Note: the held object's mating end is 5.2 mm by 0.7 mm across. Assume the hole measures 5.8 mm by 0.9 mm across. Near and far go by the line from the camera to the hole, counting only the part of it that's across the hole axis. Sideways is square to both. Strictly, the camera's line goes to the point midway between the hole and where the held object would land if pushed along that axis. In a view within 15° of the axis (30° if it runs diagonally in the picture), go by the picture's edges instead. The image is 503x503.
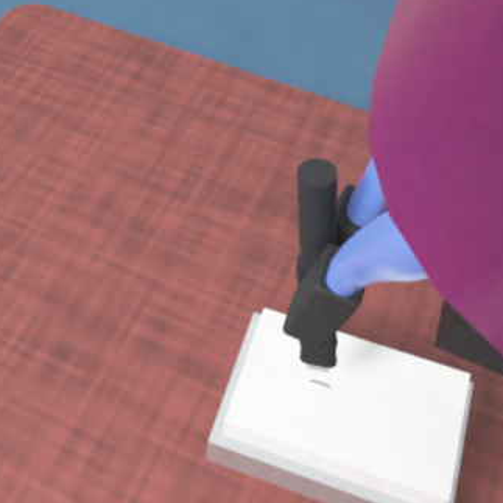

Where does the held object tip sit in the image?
(318, 369)
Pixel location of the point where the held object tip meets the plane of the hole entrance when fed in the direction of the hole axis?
(312, 388)
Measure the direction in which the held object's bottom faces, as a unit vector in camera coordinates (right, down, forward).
[0.15, 0.64, 0.75]
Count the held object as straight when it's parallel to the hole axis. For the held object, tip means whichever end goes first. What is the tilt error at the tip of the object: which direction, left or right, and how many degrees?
Right, 8°
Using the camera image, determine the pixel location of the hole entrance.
(321, 383)
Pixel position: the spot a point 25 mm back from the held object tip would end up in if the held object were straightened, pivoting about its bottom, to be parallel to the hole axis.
(335, 315)
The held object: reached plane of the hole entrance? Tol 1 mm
No
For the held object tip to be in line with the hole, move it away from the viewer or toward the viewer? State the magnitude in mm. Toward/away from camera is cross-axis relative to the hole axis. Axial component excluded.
2 mm away
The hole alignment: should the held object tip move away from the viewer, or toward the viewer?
Away
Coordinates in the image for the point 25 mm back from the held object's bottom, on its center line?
(317, 310)
